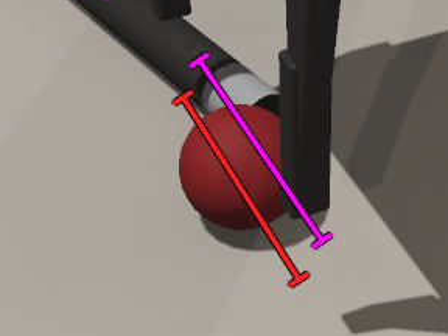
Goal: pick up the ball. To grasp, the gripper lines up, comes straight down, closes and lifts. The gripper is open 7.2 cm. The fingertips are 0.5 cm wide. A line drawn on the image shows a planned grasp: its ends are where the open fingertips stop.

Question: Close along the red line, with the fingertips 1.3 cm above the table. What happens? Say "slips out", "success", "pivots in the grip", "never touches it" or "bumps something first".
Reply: success
